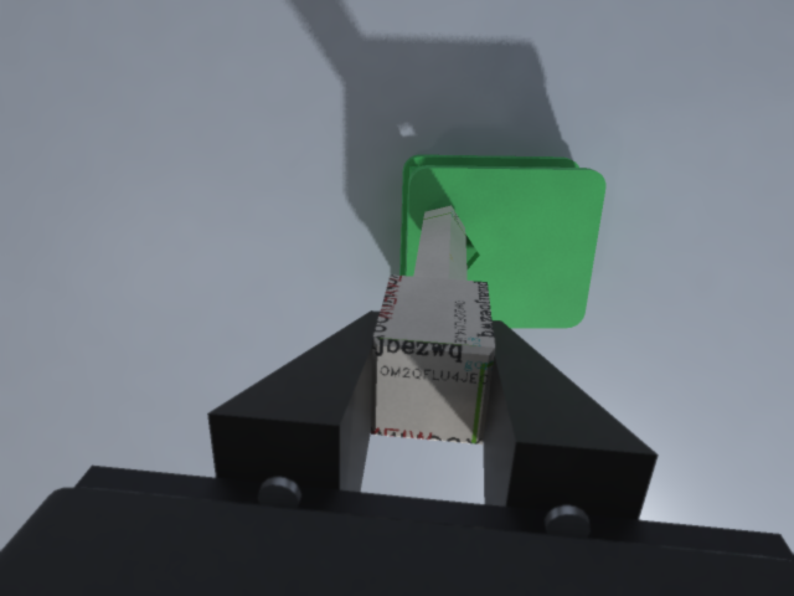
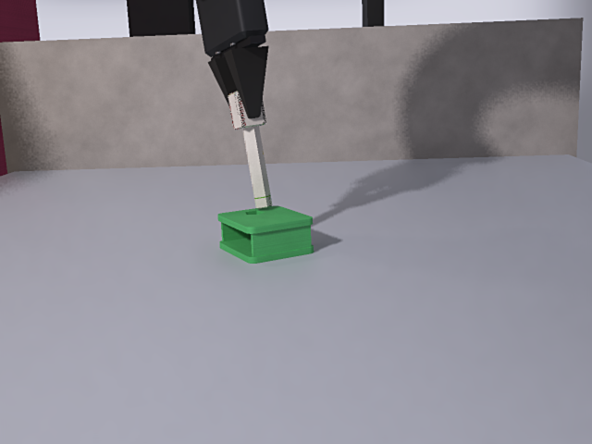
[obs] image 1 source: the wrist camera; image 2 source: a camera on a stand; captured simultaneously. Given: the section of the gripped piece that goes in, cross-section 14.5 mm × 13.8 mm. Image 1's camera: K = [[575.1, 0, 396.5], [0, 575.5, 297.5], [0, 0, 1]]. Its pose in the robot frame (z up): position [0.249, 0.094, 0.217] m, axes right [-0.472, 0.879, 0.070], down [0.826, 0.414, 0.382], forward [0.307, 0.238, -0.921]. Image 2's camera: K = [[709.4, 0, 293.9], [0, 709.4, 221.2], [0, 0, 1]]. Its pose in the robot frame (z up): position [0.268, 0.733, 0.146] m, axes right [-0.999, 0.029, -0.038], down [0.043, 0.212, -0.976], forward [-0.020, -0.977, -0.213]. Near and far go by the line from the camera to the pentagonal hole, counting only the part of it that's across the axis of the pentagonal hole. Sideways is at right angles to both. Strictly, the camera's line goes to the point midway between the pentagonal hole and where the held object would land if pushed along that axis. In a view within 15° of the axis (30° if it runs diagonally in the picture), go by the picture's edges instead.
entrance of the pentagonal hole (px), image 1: (454, 255)
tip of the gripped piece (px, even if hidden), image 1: (442, 225)
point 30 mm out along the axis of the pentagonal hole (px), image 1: (470, 286)
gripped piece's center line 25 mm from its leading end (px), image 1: (440, 252)
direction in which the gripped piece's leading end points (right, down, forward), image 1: [0.09, -0.43, 0.90]
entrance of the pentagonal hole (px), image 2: (254, 212)
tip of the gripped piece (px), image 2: (263, 207)
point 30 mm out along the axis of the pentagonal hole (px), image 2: (252, 177)
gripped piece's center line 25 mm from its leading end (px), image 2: (258, 178)
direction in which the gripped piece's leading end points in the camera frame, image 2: [0.16, 0.98, 0.09]
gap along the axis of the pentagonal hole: 2.2 mm
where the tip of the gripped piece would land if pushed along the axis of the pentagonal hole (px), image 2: (263, 210)
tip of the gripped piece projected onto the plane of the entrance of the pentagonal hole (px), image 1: (441, 223)

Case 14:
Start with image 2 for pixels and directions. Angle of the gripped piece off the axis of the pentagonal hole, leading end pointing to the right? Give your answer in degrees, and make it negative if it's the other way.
6.8

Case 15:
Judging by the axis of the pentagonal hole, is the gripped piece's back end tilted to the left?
yes

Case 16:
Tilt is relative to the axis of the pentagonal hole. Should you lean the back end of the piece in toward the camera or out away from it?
toward

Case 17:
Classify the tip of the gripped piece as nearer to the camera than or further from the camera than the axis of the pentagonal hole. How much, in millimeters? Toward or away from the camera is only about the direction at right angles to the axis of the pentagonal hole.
9.4 mm further

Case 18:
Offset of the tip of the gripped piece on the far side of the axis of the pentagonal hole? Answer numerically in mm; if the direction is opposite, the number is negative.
9.4

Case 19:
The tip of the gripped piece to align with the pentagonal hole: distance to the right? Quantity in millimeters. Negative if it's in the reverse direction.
-7.9

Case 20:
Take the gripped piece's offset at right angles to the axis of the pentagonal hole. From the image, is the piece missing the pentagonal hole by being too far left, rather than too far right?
No
